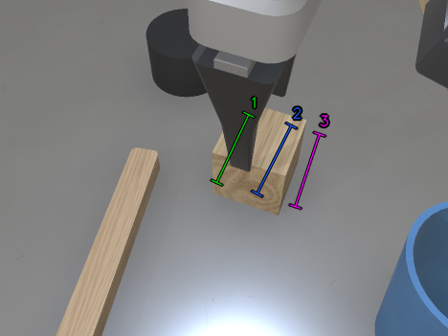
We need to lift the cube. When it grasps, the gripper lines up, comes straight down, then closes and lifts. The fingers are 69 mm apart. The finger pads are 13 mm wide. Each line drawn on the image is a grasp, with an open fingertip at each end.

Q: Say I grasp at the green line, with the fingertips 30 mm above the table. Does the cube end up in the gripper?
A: Yes.
